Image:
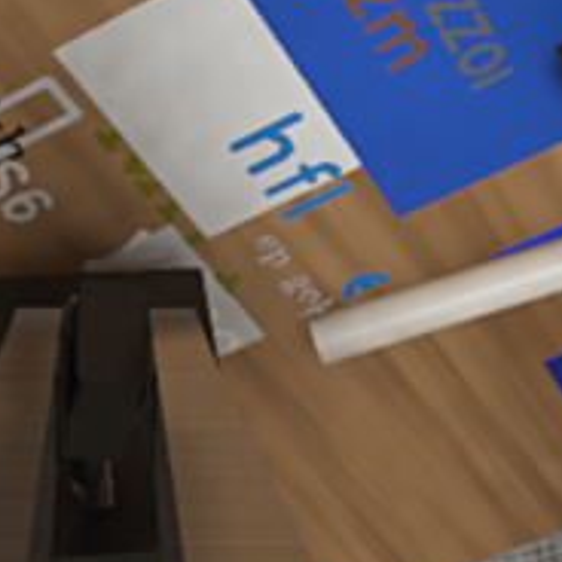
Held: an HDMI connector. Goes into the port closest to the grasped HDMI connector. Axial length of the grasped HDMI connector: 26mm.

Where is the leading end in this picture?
[84, 446]
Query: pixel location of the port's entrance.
[89, 457]
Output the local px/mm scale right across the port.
6.6
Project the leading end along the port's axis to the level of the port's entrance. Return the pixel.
[84, 456]
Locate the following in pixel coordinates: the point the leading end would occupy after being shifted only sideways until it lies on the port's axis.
[89, 447]
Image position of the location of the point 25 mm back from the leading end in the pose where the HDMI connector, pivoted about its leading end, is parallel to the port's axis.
[82, 336]
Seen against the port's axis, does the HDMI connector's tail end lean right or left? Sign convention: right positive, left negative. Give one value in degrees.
9
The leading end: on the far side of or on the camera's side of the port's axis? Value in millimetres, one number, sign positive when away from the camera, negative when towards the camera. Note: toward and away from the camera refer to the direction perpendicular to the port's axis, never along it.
0.1
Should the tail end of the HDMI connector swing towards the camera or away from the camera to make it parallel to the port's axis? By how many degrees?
Towards, 1°
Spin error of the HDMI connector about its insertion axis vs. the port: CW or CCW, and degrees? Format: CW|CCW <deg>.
CW 4
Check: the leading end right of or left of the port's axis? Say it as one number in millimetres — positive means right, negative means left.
-0.7
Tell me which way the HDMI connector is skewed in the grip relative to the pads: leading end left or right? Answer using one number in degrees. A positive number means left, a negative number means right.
9
